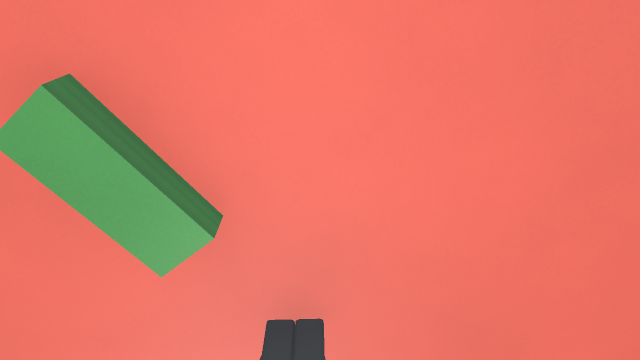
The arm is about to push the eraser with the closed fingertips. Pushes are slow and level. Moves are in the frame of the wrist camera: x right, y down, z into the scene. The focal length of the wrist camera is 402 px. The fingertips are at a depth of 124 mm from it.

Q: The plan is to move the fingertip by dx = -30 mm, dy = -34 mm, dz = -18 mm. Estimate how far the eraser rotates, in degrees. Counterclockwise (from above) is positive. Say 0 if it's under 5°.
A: 0

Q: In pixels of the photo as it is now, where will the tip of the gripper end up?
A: [178, 226]
